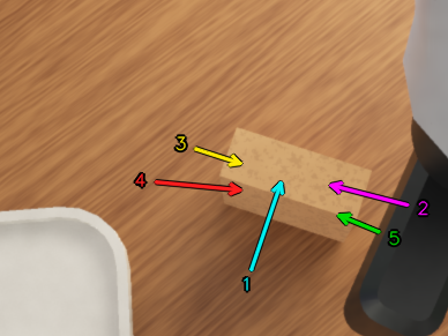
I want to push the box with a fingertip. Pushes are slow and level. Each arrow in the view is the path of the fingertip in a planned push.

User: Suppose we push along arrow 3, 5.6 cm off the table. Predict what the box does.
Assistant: It slides along with almost no turn.
